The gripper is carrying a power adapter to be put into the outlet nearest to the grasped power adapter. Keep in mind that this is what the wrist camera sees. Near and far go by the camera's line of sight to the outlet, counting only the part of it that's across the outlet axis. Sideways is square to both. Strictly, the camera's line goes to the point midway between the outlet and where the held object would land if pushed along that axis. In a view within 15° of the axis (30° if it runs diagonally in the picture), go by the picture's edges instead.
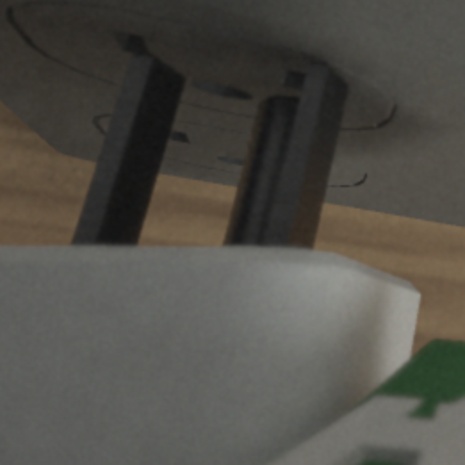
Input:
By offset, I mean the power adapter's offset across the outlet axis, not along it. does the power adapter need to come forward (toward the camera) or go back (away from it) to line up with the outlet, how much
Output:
back, 7.9 mm
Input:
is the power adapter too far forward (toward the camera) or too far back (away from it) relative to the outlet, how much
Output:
too far forward, 7.9 mm
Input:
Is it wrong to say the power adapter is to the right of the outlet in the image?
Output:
No
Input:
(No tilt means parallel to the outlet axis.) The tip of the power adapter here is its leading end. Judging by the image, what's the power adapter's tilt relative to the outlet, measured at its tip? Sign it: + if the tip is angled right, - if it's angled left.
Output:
-7.5°
